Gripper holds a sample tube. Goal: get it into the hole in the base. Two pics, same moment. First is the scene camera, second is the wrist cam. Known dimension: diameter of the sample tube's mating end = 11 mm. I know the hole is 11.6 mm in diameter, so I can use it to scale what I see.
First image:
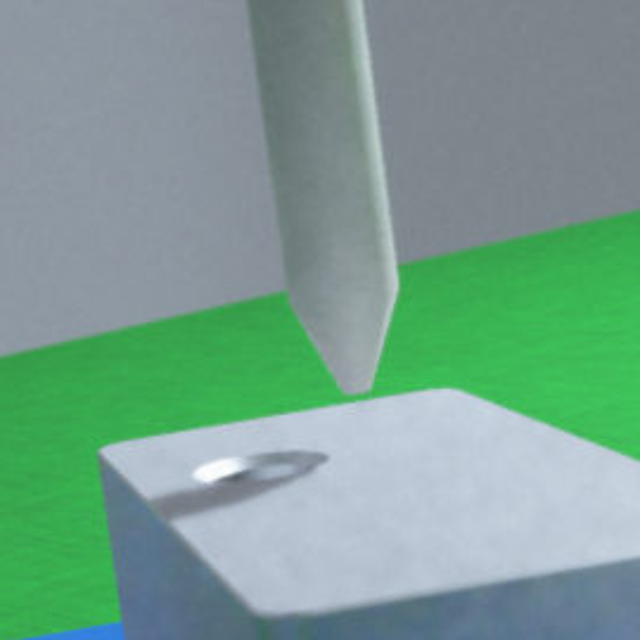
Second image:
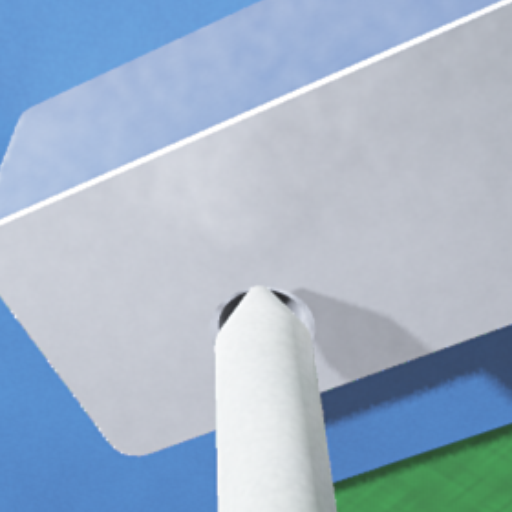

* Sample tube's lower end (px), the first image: (356, 391)
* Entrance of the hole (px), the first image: (260, 466)
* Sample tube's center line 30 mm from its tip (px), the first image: (315, 92)
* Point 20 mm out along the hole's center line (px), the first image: (235, 273)
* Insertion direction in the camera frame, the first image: [0.15, 0.97, 0.19]
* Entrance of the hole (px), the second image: (262, 330)
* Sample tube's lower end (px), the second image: (259, 294)
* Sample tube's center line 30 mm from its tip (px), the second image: (274, 480)
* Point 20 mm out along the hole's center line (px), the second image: (266, 437)
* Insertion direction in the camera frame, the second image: [0.01, -0.53, 0.85]
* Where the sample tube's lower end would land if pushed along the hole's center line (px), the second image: (258, 263)
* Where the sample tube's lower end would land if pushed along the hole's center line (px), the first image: (364, 456)

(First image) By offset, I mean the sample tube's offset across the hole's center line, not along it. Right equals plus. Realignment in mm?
-11 mm

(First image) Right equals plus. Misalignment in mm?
11 mm

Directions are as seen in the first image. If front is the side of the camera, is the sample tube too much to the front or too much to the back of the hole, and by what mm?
Too much to the front, 2 mm.

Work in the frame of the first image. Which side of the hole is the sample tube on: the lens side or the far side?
the lens side

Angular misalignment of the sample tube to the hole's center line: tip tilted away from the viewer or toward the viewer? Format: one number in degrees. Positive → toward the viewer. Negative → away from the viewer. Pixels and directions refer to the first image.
-1.4

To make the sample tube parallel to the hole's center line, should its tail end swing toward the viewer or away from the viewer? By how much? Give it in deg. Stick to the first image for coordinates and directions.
Away, 1.4 degrees

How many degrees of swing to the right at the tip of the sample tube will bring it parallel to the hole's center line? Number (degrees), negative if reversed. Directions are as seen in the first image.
-0.7

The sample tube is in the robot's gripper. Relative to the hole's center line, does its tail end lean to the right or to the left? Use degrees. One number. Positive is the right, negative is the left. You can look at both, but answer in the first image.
-0.7
